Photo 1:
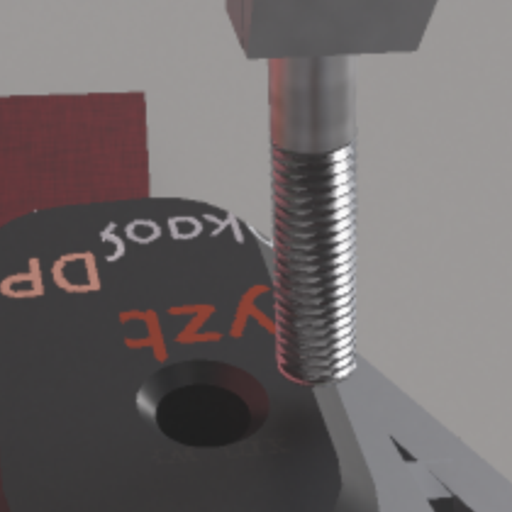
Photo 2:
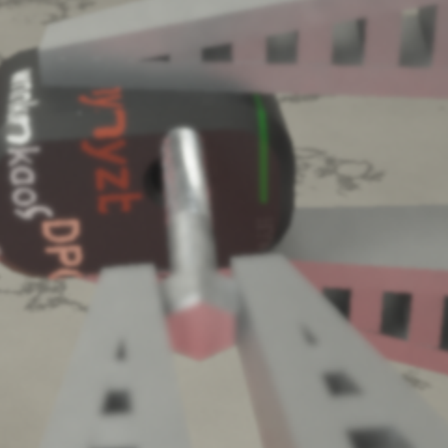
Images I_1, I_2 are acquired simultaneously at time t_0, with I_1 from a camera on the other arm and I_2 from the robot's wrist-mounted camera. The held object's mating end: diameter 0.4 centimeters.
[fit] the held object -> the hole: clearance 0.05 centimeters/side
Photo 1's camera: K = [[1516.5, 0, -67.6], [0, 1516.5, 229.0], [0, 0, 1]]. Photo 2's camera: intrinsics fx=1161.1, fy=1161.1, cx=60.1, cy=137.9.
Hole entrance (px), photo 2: (175, 181)
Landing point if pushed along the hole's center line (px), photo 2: (180, 133)
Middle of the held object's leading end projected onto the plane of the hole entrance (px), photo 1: (313, 399)
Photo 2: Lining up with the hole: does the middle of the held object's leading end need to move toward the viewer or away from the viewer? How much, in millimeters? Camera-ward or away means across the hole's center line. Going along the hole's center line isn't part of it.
6 mm away
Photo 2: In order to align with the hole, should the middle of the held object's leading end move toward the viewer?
No
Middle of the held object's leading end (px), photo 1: (316, 364)
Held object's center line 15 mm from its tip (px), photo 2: (190, 237)
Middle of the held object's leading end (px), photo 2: (182, 144)
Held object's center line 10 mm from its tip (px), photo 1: (313, 199)
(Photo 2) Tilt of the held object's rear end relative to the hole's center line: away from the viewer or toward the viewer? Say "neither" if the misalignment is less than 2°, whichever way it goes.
Away
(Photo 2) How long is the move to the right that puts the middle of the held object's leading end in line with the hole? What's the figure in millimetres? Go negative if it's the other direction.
-1
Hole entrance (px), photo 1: (203, 402)
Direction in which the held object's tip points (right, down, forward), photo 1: [0.15, 0.83, 0.54]
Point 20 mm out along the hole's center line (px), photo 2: (194, 299)
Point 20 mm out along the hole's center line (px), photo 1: (209, 65)
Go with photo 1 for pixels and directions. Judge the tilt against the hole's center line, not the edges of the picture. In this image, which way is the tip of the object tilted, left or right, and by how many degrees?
Right, 3.8 degrees
